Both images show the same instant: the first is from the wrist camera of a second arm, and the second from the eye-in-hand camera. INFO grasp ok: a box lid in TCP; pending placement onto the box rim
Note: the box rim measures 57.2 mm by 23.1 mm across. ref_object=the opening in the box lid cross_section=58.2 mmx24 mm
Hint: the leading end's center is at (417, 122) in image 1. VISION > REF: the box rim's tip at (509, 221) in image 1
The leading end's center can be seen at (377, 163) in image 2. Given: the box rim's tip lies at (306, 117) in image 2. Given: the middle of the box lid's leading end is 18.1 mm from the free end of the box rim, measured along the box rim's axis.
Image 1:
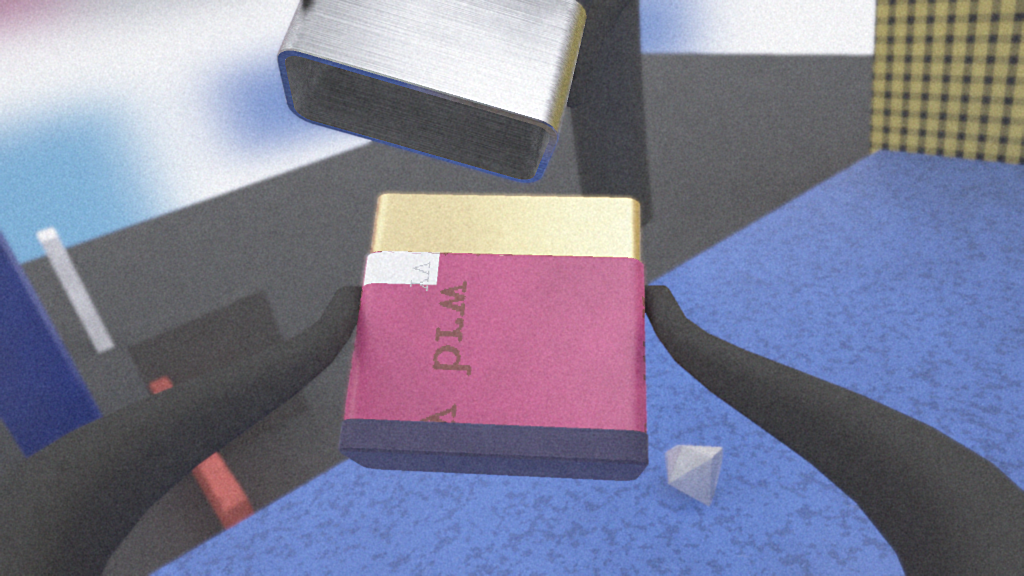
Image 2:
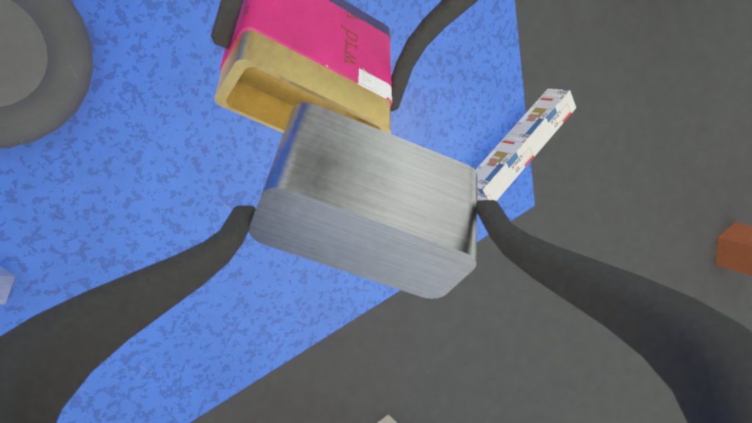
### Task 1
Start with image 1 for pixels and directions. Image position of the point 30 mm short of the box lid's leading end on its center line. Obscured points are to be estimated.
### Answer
(450, 19)
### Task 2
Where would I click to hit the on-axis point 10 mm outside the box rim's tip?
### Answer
(511, 183)
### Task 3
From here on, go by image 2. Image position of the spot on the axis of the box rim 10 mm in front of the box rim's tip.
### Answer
(303, 139)
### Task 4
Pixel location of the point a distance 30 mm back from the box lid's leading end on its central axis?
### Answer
(363, 238)
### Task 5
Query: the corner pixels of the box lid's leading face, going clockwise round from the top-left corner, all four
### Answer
(296, 96), (484, 170), (443, 218), (274, 156)
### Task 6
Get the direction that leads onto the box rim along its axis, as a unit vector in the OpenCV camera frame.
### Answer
[0.00, -0.83, 0.55]
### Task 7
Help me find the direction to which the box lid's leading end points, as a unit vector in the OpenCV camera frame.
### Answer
[0.13, -0.77, 0.63]
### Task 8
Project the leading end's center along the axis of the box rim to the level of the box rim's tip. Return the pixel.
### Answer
(377, 121)
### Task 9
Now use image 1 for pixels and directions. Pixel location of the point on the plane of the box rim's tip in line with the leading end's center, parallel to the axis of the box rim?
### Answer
(408, 193)
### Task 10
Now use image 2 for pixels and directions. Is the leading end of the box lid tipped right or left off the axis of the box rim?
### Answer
Right
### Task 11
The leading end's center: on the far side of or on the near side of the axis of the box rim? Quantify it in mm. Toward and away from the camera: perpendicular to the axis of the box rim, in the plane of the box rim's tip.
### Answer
0 mm
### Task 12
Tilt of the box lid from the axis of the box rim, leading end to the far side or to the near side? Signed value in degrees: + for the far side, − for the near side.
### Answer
5
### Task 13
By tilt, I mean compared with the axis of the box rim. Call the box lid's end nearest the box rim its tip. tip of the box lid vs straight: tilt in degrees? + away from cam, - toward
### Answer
+5°
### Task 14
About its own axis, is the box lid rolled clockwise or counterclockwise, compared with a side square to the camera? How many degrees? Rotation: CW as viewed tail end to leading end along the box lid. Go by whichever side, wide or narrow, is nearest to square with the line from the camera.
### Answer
Clockwise, 15°
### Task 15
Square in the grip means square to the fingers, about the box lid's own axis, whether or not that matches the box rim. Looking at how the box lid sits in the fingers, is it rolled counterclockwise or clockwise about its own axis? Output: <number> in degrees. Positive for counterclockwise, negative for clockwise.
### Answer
-22
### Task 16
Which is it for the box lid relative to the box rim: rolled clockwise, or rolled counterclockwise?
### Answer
Counterclockwise
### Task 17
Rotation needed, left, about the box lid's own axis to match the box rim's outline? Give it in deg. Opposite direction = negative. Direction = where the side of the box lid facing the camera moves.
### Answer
-13
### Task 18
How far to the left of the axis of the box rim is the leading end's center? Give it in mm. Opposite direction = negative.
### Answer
-24
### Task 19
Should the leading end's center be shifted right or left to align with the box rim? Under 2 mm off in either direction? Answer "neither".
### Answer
Left
